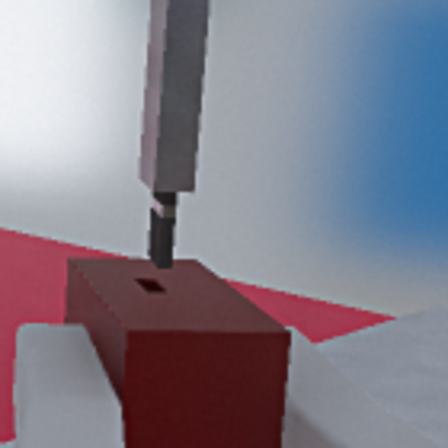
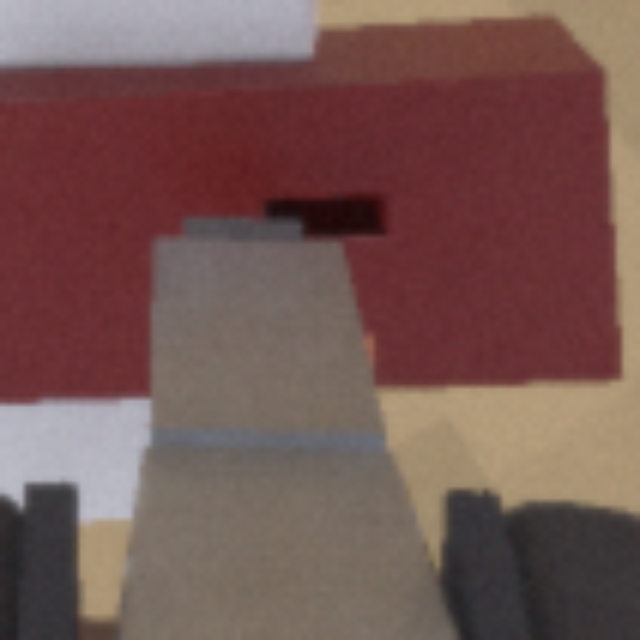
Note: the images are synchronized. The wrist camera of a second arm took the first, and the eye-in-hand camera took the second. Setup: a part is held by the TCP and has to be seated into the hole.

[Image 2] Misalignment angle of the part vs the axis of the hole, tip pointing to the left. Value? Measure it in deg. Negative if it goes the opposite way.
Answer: -1.4
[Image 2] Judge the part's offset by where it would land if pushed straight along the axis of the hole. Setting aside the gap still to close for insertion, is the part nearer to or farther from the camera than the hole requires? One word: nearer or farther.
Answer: nearer
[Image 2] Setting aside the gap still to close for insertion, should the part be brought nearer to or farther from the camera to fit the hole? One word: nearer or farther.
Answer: farther
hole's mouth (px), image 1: (152, 285)
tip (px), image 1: (159, 262)
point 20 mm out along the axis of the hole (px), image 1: (163, 123)
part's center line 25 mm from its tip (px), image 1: (175, 49)
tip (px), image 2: (242, 232)
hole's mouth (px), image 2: (324, 219)
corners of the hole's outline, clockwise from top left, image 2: (261, 201), (384, 196), (387, 236), (263, 241)
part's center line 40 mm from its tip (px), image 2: (272, 522)
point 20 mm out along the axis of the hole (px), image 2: (360, 332)
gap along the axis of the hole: 4.0 mm
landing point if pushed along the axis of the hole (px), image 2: (238, 212)
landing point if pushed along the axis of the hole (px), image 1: (157, 295)
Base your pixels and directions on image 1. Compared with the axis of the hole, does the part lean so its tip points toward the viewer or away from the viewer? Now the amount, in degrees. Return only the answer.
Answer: away, 1.4°
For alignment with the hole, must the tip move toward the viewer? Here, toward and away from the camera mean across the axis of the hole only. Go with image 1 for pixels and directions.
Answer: no
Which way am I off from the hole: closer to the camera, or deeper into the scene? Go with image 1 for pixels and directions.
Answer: Closer to the camera.
